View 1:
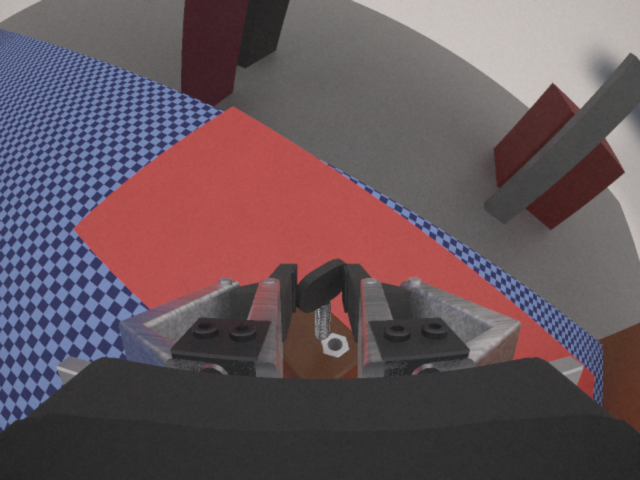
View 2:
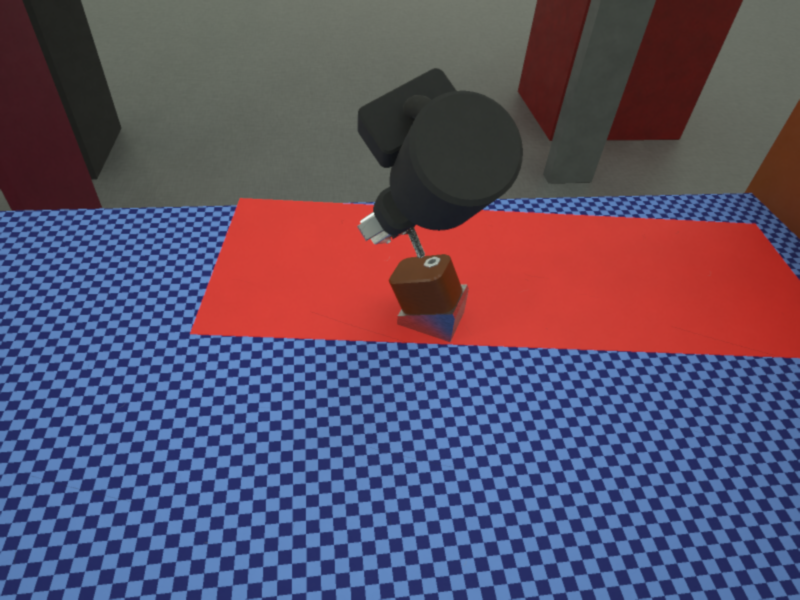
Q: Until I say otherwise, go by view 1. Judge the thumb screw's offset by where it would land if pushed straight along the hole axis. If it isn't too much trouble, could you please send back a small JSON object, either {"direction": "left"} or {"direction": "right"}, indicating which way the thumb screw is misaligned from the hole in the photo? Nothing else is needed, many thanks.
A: {"direction": "left"}

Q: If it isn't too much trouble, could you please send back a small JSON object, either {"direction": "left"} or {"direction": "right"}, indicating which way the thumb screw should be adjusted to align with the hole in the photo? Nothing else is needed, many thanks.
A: {"direction": "right"}
